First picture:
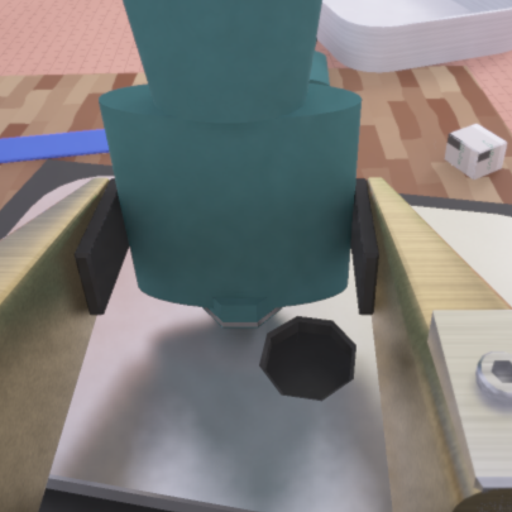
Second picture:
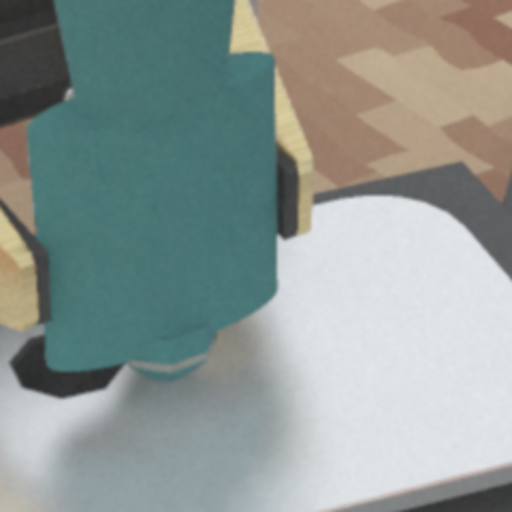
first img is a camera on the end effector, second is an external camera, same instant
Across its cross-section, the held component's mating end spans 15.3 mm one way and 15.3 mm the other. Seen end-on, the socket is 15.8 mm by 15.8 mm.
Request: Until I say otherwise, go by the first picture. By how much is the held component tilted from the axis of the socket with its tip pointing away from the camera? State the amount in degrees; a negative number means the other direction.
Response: +1
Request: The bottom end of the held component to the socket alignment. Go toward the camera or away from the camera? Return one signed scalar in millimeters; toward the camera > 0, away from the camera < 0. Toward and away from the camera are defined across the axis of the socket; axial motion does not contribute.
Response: +10.5
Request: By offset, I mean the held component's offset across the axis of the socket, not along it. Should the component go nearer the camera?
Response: Yes
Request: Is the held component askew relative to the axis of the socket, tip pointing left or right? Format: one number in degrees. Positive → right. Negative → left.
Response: 0
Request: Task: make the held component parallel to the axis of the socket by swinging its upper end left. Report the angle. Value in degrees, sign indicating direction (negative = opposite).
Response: 0
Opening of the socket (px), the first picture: (308, 355)
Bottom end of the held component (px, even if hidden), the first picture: (245, 312)
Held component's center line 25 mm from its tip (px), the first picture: (238, 218)
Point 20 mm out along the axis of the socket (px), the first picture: (309, 278)
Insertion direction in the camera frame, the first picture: [0.00, 0.86, 0.52]
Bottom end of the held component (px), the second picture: (166, 369)
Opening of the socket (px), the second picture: (67, 363)
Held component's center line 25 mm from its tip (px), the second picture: (159, 236)
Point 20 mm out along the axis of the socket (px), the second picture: (60, 259)
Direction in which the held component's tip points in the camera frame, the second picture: [0.07, 0.82, 0.57]
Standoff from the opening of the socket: 0.2 mm
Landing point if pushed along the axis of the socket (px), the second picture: (166, 370)
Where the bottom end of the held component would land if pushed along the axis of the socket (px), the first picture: (245, 313)
